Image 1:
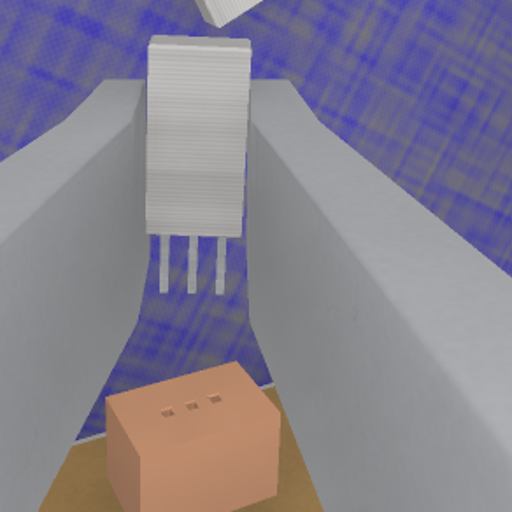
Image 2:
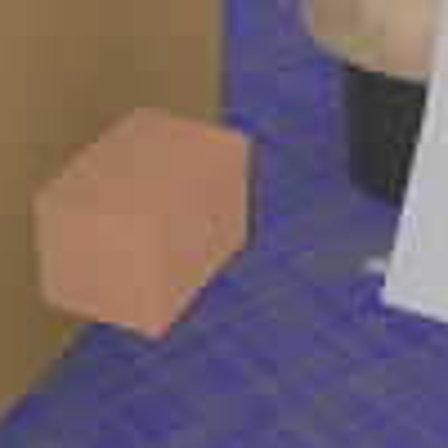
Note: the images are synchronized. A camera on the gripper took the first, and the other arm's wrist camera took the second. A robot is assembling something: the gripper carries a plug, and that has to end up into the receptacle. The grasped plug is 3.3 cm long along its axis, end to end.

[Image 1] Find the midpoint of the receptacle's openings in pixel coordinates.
(192, 404)
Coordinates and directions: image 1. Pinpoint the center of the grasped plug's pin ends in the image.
(191, 291)
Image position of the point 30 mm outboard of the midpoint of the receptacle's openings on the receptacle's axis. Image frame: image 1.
(194, 200)
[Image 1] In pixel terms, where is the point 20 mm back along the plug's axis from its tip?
(196, 144)
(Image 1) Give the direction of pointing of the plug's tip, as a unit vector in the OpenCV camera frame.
[-0.04, 0.95, 0.32]
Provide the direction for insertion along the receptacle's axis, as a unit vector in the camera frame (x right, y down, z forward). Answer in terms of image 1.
[-0.02, 0.95, 0.30]
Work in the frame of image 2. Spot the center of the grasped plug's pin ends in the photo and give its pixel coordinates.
(379, 261)
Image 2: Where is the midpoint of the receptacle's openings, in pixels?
(203, 233)
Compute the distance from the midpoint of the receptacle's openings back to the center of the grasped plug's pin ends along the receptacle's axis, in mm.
18.5
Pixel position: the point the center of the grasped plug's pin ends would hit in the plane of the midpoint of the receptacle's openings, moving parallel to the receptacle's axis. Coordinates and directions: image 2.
(208, 213)
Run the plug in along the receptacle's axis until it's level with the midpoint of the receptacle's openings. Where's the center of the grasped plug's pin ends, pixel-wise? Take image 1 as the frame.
(190, 415)
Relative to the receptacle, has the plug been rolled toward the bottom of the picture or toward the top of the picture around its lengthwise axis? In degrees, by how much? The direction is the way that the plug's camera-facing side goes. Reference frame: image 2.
27° up
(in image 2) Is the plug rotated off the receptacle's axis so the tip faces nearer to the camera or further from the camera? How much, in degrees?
2° further
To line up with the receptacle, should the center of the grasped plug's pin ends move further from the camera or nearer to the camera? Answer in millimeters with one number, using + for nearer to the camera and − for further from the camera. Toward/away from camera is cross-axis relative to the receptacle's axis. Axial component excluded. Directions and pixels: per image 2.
-0.2
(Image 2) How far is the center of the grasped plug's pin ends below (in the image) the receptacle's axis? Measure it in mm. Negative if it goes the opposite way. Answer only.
-2.2
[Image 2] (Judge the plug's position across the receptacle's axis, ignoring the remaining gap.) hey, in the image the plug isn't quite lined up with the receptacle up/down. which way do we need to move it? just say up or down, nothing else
down
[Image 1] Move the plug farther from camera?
Yes
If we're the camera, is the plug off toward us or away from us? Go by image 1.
toward us
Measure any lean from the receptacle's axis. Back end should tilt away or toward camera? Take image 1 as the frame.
away
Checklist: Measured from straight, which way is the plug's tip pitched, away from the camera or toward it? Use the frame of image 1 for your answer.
The tip is pitched 2° away from the camera.
